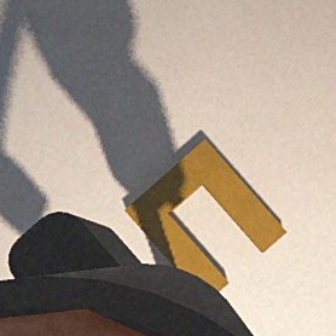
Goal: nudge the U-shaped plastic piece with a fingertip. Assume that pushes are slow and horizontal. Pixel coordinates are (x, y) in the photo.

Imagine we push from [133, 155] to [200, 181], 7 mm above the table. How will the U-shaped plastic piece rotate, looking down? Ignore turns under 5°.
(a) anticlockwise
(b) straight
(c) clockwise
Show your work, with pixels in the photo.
In the photo, it goes mostly right.
The center of mass is at [200, 216].
The push's line passes above the center of mass.
Pushing right, above the center of mass, turns it clockwise.
Answer: c
